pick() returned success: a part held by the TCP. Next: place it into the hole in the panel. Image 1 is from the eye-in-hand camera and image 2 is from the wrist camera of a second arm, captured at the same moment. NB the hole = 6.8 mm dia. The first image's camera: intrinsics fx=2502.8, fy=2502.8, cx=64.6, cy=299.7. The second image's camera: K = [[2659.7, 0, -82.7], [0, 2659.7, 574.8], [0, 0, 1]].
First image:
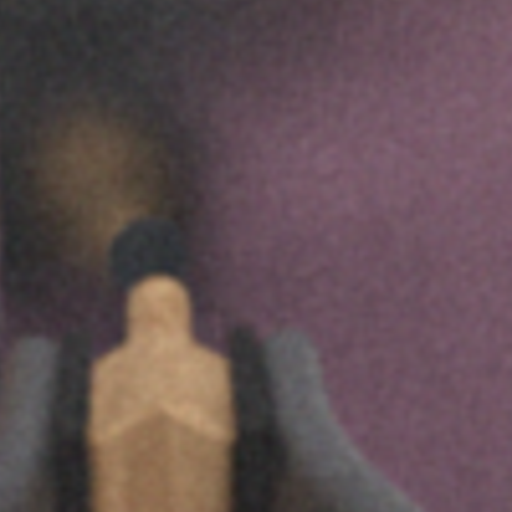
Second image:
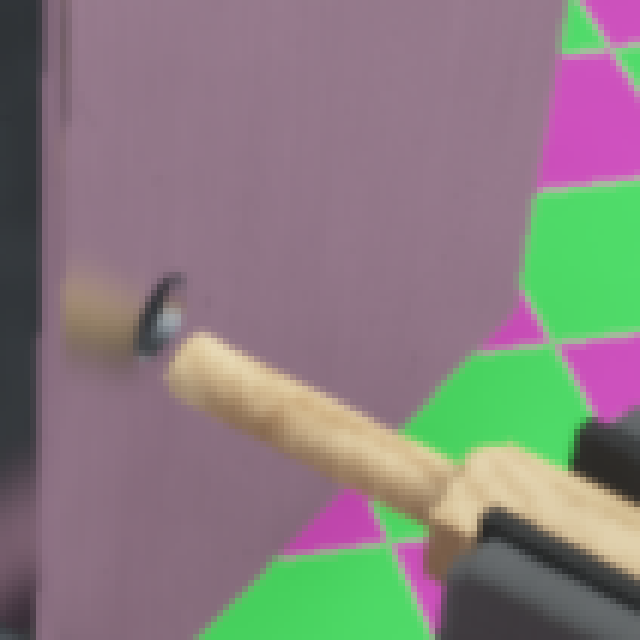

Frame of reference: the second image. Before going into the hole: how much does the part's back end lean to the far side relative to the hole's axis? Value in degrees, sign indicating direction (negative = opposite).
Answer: -3.5
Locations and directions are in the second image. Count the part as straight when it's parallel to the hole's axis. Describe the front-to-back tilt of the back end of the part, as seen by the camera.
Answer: Leaning toward the camera
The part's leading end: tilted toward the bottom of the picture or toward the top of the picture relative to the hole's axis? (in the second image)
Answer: Up
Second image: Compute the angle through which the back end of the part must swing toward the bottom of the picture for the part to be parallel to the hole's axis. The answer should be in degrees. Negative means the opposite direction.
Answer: -2.9
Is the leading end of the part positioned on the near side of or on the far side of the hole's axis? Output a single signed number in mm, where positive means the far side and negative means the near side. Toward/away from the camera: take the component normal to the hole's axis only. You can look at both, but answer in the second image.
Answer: 3.0
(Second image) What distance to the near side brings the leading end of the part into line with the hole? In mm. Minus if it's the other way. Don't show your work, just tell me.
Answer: 3.0
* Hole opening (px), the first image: (148, 256)
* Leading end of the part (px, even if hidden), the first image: (158, 306)
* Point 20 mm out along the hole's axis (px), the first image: (171, 325)
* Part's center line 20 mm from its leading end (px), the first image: (160, 380)
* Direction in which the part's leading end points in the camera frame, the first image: [0.03, -0.27, 0.96]
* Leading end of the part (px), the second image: (184, 363)
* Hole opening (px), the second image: (160, 317)
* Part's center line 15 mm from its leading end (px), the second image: (355, 452)
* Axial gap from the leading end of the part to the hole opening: 1.9 mm
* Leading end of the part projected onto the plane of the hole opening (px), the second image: (163, 353)
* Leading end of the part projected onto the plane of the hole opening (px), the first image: (156, 300)
